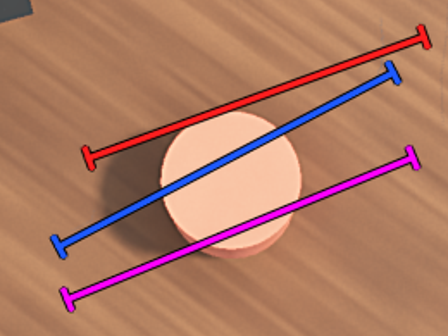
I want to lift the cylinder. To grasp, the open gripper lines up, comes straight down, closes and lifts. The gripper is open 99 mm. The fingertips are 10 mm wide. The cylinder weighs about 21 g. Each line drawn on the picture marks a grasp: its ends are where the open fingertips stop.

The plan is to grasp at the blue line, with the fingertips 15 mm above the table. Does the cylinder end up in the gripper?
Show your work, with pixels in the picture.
Open fingertips: (58, 246) and (393, 72)
Way in: clear.
The fingers overlap it by 9 mm from their tips.
Width at the pads: 34 mm
Once gripped, the pads press on it about 10° from head-on.
Weight: about 21 g
Center of mass: (231, 187), 7 mm horizontally from the middle of where it's gripped
The pads can hold that.
Answer: Yes
